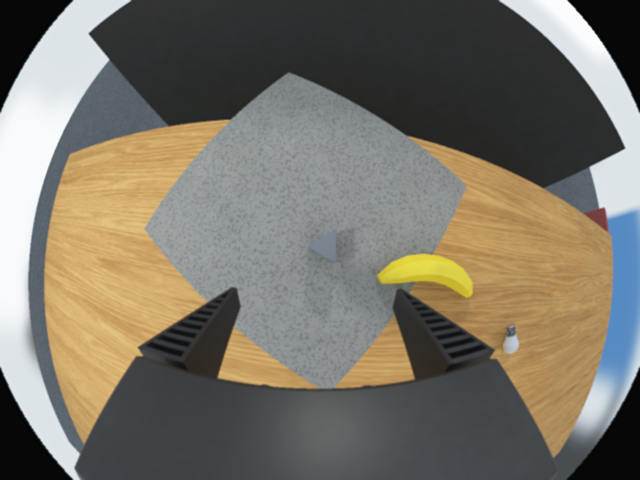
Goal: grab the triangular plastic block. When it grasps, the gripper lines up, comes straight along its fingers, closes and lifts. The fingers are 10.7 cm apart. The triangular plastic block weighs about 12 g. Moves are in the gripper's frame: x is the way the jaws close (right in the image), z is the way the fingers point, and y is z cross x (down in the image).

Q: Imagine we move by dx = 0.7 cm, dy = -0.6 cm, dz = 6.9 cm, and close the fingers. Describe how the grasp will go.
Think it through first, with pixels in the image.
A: Open fingertips: (267, 248) and (380, 249)
Their height above the table: 3.9 cm
Way in: clear.
Between the pads: nothing. They close 0.7 cm short of it.
Answer: The fingers miss it, and close on air.
